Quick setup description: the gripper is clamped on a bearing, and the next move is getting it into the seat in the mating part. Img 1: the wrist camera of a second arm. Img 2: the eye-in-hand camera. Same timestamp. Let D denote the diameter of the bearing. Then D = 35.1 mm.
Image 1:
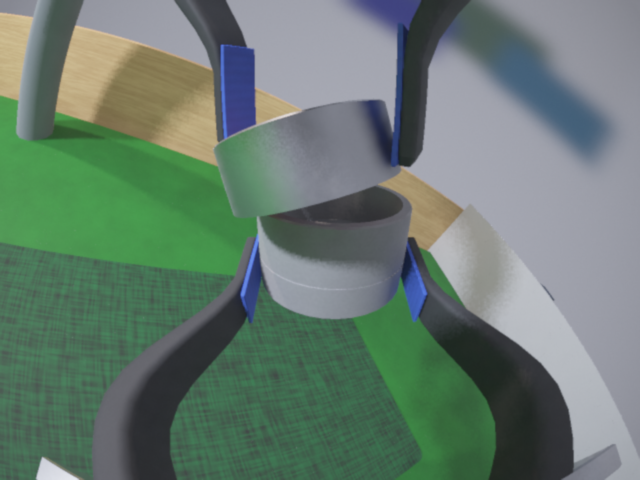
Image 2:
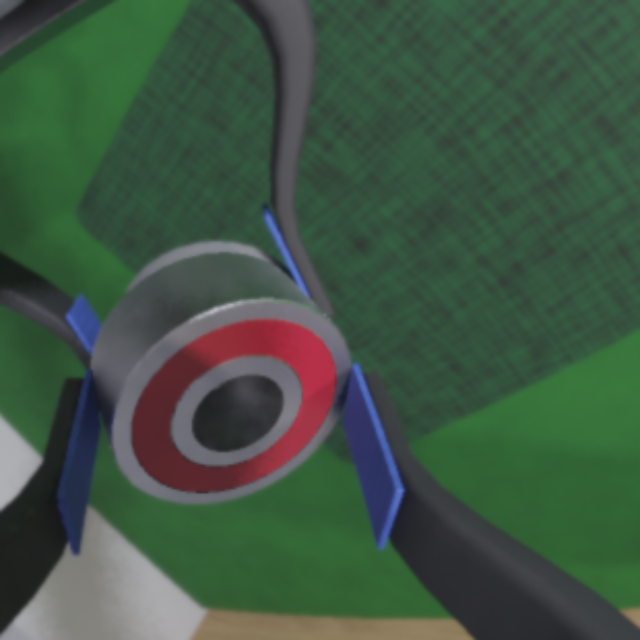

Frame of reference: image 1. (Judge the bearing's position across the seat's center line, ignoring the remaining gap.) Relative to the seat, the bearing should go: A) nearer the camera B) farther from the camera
B
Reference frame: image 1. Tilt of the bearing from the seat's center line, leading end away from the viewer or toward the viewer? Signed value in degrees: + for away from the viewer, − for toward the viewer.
-7
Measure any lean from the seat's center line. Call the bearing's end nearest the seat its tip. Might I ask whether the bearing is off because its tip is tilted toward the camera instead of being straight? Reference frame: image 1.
Yes
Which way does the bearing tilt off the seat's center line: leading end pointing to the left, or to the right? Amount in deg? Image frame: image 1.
Right, 17 degrees
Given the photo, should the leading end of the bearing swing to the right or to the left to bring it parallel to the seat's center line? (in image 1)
Left
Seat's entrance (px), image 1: (334, 196)
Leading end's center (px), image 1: (316, 187)
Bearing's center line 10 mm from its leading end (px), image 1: (303, 140)
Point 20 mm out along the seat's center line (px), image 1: (337, 119)
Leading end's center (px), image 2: (205, 358)
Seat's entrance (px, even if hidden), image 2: (219, 405)
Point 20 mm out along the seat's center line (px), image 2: (224, 493)
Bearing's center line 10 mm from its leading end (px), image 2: (229, 398)
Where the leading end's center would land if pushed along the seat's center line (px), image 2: (204, 333)
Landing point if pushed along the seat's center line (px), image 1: (315, 217)
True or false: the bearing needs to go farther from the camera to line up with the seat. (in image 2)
True
